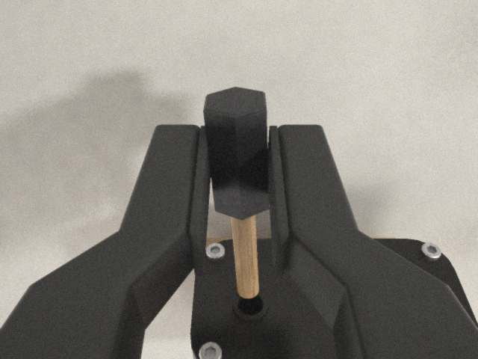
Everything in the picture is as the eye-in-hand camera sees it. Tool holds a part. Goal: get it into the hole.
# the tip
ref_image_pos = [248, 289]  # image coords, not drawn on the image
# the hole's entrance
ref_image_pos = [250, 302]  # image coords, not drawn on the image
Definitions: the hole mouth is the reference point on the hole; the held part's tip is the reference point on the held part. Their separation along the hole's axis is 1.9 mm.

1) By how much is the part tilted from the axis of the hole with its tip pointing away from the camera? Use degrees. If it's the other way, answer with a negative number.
-10
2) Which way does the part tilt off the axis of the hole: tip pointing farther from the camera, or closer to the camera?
Closer
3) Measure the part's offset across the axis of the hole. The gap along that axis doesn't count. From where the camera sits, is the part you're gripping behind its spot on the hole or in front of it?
Behind
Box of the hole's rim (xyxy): [238, 292, 262, 314]
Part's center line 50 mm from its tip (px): [236, 120]
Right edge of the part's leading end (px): [258, 289]
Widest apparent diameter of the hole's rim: 24 px
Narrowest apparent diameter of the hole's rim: 22 px
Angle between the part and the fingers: 99°
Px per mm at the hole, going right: 3.8
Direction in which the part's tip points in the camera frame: [0.06, 0.82, 0.57]
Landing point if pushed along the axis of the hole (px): [248, 293]
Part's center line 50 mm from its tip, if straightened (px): [251, 146]
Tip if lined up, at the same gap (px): [250, 299]
